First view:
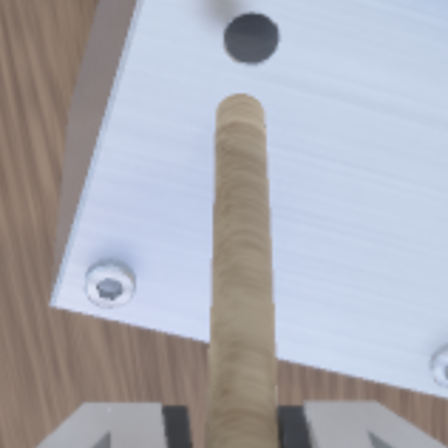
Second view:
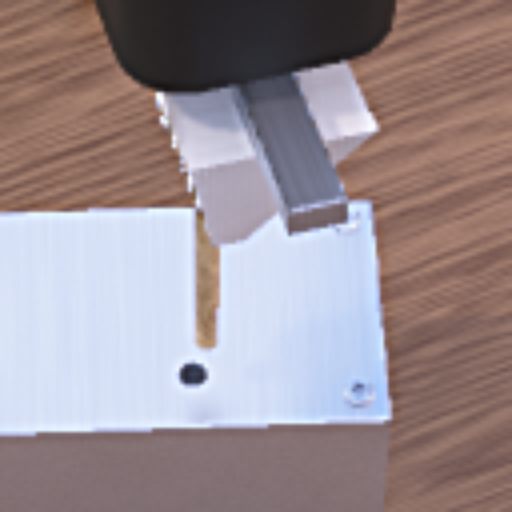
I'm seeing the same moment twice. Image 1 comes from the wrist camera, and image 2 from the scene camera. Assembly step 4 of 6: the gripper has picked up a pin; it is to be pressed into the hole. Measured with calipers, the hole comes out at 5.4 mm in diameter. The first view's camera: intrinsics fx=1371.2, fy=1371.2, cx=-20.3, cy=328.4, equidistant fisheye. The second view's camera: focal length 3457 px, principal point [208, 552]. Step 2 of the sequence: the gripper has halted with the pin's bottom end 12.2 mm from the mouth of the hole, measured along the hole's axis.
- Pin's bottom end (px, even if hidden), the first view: [240, 114]
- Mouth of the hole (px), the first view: [251, 39]
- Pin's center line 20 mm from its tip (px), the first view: [241, 225]
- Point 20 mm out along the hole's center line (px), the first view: [269, 134]
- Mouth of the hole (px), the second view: [192, 373]
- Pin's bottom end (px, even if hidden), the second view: [206, 341]
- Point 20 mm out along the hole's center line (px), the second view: [192, 310]
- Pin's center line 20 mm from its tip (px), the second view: [206, 281]
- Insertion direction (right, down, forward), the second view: [0.00, 0.53, 0.85]
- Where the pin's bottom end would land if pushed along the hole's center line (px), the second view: [206, 379]
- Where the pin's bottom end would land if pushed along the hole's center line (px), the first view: [231, 58]
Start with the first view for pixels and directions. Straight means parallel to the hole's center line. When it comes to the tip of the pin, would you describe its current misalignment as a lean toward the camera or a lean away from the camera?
Away
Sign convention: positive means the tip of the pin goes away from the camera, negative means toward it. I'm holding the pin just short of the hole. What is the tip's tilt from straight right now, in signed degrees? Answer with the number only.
2
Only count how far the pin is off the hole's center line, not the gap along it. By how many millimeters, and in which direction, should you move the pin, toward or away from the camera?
1.7 mm toward the camera
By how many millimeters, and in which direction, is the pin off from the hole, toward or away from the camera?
1.7 mm away from the camera
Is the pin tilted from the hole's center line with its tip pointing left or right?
Right
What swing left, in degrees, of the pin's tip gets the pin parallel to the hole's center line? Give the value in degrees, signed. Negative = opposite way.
+3
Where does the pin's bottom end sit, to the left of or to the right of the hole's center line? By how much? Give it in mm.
2.2 mm left
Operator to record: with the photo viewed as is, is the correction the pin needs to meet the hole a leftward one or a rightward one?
Rightward
